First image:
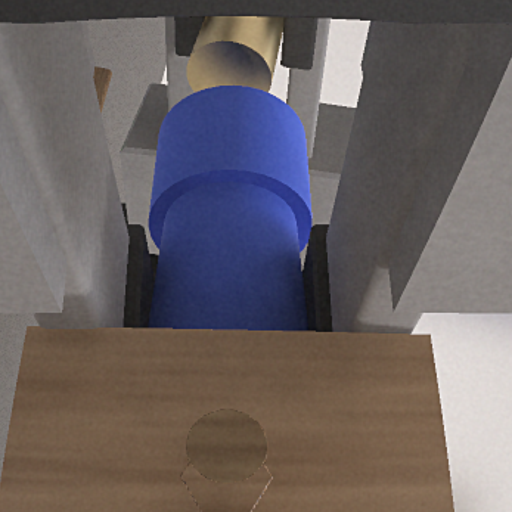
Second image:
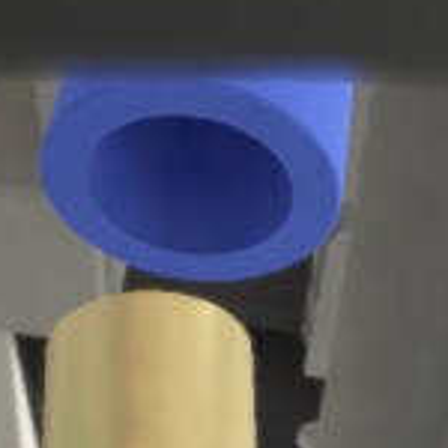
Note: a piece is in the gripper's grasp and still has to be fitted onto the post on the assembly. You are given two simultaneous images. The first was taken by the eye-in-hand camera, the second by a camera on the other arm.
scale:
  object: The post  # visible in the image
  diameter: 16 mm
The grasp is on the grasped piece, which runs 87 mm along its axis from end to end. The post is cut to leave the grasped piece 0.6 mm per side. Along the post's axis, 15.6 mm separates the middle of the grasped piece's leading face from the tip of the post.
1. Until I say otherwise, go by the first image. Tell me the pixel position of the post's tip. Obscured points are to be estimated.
x=228, y=76
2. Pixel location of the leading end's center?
x=232, y=141
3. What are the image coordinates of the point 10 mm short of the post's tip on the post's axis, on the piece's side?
x=219, y=109
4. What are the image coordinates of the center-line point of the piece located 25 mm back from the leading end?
x=229, y=254
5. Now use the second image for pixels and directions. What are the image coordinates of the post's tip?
x=149, y=354
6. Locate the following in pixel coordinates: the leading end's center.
x=188, y=188
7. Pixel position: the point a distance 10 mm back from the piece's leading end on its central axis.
x=204, y=106
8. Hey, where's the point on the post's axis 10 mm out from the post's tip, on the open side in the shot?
x=149, y=257
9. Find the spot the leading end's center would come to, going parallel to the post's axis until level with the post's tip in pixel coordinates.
x=191, y=337
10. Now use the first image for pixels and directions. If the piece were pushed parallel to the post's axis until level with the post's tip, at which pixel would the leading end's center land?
x=245, y=88
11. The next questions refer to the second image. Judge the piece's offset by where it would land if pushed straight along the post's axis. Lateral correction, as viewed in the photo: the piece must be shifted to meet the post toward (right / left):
Left
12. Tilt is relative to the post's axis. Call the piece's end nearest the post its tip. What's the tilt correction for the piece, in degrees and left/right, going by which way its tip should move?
8.7° right
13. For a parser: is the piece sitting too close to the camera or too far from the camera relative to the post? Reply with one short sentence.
It is too close to the camera.
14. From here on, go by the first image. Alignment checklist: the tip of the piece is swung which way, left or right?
left
